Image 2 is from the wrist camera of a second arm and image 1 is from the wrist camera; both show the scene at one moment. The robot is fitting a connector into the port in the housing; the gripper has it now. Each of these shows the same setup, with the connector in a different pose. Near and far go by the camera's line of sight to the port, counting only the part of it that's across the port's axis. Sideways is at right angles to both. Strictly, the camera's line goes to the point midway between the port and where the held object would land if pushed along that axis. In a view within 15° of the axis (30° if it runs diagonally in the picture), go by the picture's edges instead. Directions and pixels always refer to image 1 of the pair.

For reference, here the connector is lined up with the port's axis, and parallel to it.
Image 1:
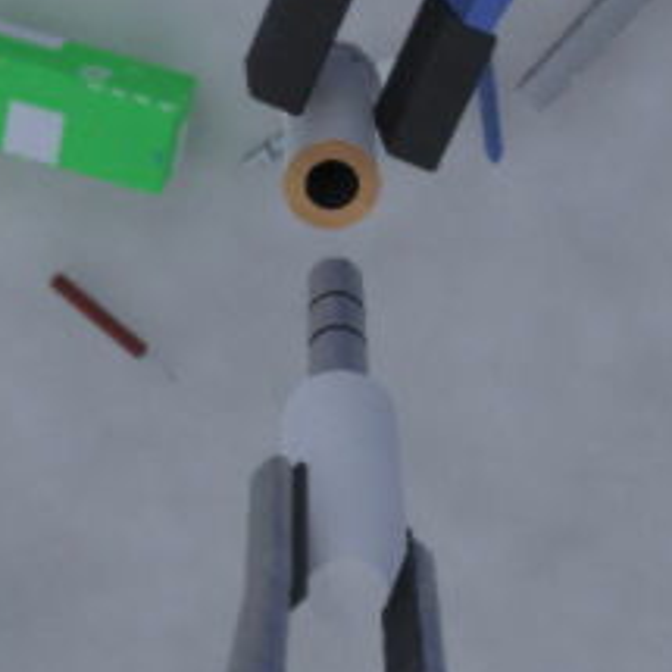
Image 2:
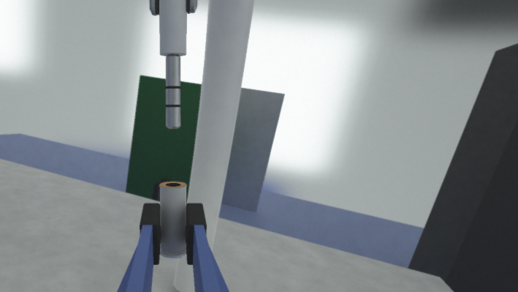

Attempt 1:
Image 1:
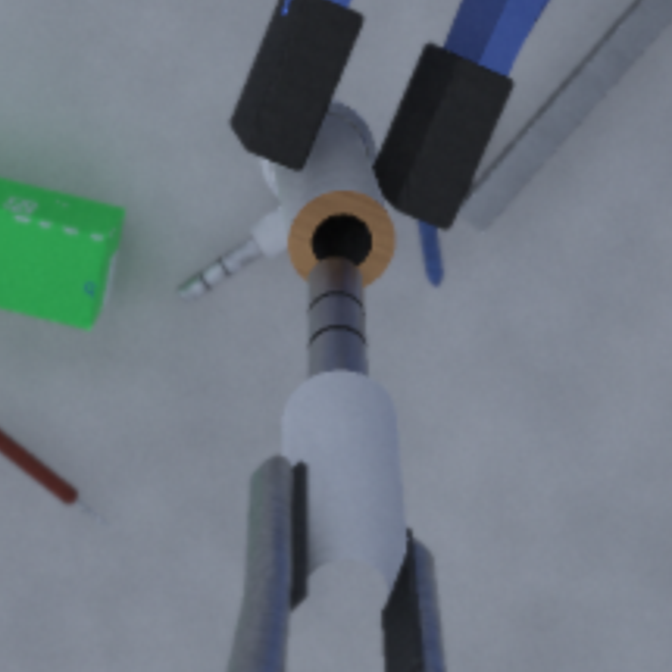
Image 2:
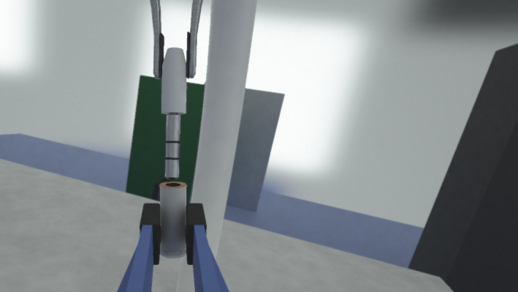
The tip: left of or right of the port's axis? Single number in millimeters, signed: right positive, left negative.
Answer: -1.8
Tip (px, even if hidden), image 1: [335, 278]
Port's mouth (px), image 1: [341, 242]
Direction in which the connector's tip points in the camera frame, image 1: [0.00, -0.55, 0.84]
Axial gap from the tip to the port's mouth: 2.0 mm

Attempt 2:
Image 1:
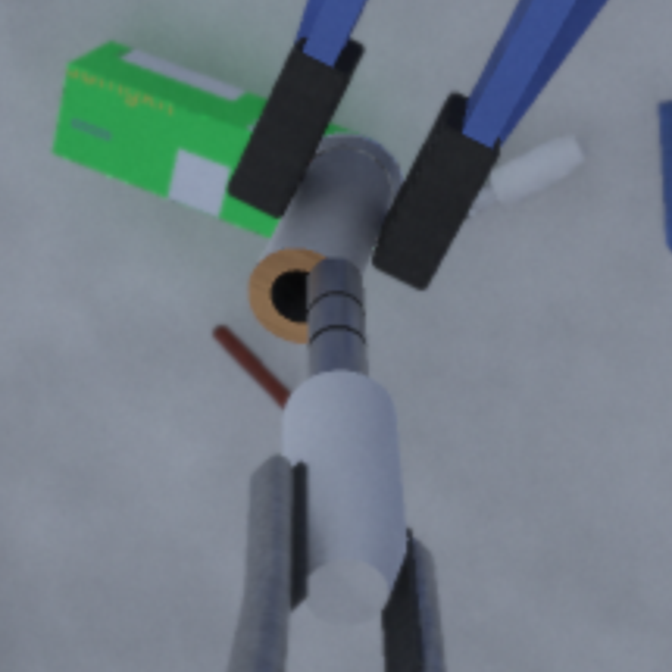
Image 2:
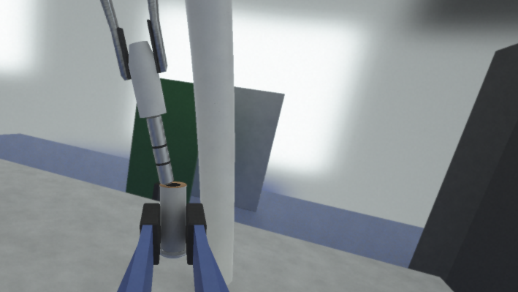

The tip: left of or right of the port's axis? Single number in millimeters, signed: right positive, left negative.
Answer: 2.9
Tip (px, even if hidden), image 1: [335, 278]
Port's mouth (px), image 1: [299, 296]
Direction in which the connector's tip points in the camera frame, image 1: [0.00, -0.55, 0.84]
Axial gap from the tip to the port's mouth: 2.0 mm

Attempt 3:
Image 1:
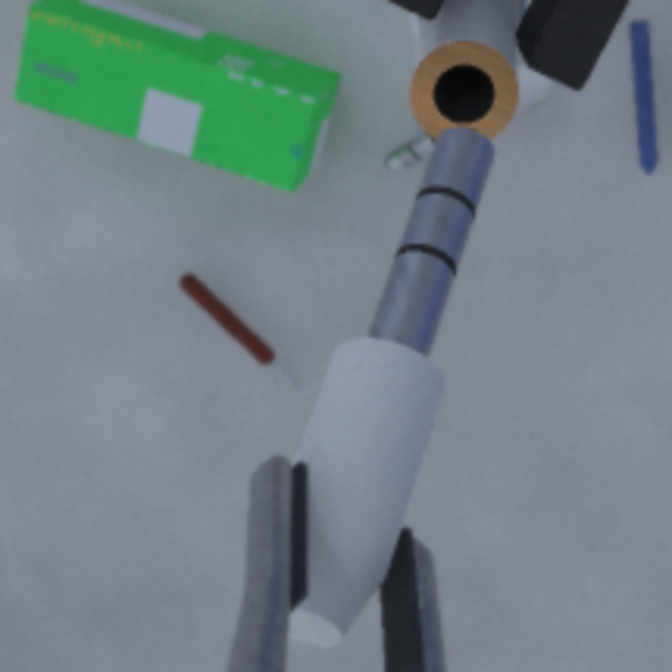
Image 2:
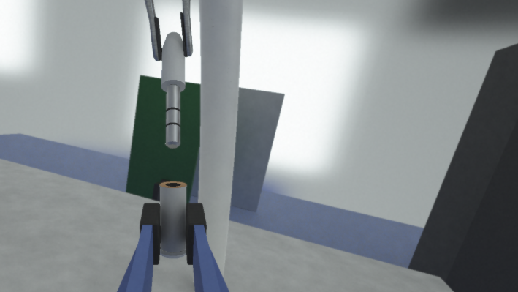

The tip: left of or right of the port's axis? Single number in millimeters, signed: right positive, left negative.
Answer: 0.6
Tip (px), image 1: [467, 141]
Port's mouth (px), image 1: [464, 94]
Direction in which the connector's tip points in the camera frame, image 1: [0.30, -0.83, 0.48]
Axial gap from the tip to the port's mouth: 17.8 mm
